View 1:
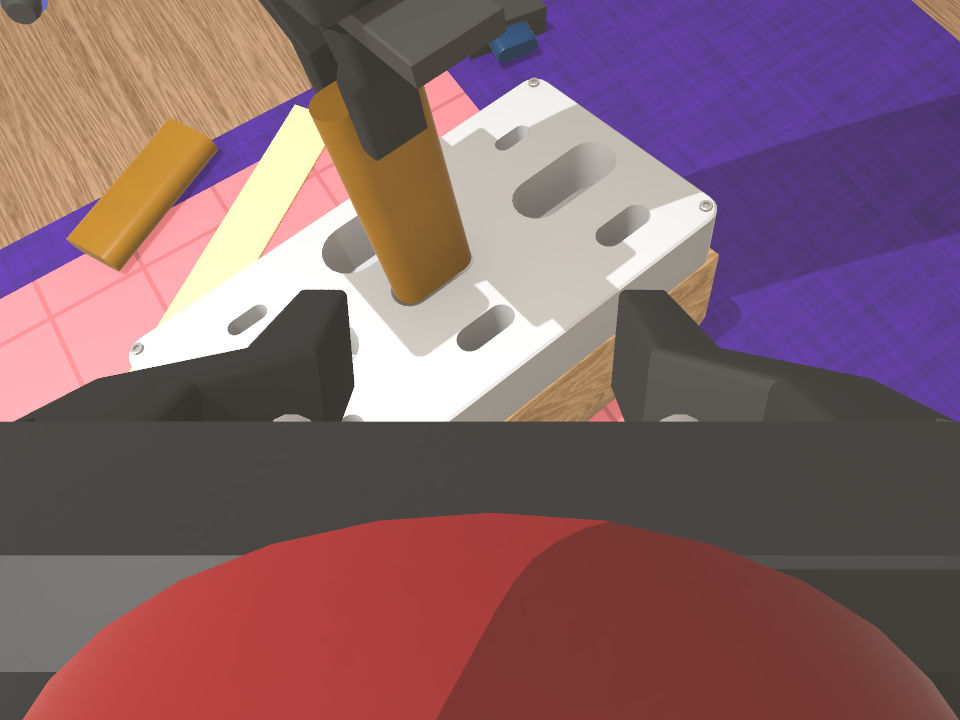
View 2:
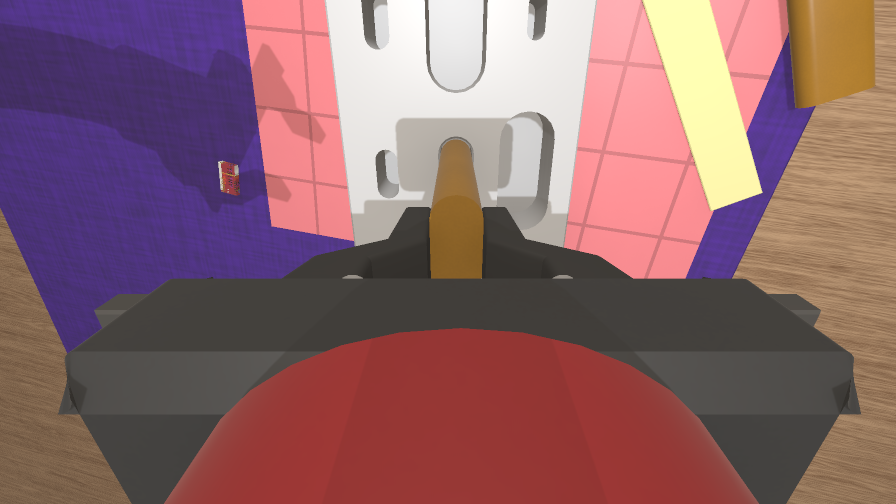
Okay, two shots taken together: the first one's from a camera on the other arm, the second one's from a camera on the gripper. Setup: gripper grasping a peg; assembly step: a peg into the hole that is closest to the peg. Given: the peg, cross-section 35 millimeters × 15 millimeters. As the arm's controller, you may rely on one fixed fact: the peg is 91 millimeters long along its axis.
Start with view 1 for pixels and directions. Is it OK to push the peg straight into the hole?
Yes. It's lined up and straight, so guide it straight in.

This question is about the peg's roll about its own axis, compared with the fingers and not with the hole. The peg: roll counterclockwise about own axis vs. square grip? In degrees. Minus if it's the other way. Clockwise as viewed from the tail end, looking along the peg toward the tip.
0.0

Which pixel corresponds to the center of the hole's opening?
[432, 273]

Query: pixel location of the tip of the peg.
[432, 272]

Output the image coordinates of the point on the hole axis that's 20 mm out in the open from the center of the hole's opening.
[421, 241]

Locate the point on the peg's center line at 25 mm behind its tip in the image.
[418, 232]

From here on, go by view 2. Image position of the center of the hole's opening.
[456, 174]

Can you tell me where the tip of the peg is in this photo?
[455, 174]

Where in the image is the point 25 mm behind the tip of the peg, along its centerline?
[455, 188]

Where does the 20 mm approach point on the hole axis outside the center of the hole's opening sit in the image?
[456, 185]

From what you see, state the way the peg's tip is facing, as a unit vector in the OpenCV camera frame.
[0.00, -0.42, 0.91]

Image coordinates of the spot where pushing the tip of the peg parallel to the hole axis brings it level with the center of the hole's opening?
[455, 174]

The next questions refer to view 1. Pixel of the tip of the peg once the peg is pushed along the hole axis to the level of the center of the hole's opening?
[433, 273]
